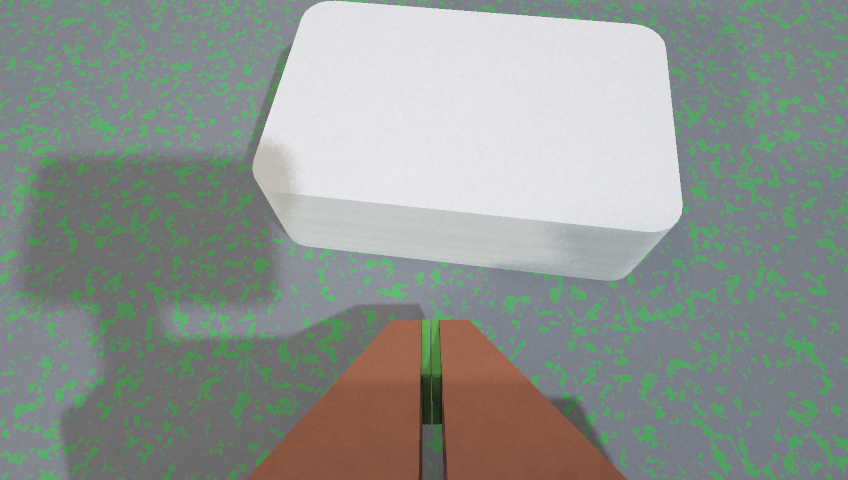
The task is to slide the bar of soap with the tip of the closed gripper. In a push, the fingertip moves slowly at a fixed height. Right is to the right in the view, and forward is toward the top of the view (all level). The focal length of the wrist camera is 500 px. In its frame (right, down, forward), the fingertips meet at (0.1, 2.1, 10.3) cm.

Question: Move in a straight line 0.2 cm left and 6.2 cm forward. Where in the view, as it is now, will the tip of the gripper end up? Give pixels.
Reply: (423, 106)

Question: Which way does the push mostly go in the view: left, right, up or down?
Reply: up

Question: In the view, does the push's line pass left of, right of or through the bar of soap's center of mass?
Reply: Left of it

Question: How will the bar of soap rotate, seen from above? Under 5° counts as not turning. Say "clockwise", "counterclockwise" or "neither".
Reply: clockwise

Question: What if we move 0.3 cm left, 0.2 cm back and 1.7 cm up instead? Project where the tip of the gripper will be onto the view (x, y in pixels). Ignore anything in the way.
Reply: (415, 329)

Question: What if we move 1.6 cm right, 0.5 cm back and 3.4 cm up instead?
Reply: (542, 316)

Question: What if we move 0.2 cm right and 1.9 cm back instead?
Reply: (444, 439)

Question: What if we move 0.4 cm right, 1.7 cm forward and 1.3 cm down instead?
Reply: (445, 286)
